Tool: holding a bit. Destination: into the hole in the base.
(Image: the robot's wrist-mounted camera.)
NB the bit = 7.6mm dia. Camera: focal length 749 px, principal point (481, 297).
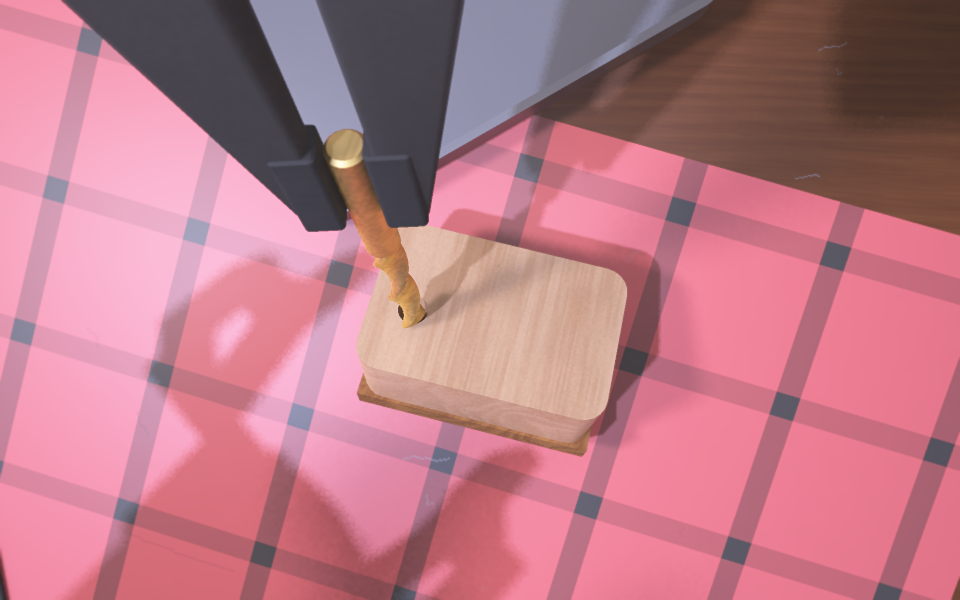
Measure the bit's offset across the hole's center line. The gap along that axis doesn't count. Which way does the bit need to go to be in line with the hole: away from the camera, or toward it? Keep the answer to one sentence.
It needs to go away from the camera.
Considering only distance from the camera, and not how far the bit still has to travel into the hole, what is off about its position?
It is too close to the camera
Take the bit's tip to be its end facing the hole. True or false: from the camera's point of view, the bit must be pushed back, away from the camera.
True
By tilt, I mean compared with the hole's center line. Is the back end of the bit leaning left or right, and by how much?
Left, 6°
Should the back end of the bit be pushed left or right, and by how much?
Right, 6°
